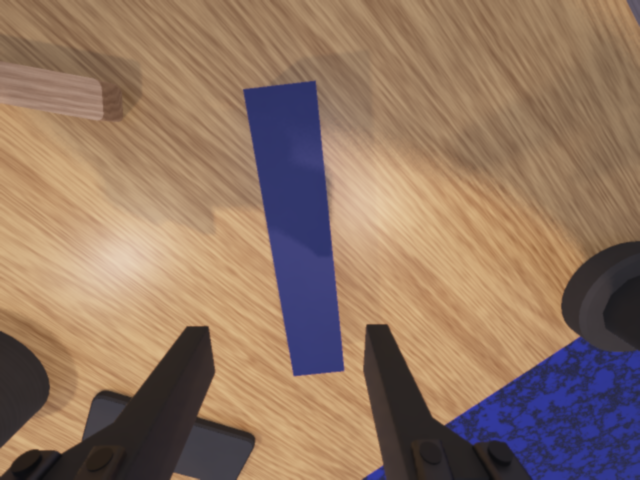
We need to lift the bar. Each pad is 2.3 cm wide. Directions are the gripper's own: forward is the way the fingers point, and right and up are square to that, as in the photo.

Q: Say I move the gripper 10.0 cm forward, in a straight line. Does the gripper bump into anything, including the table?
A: No
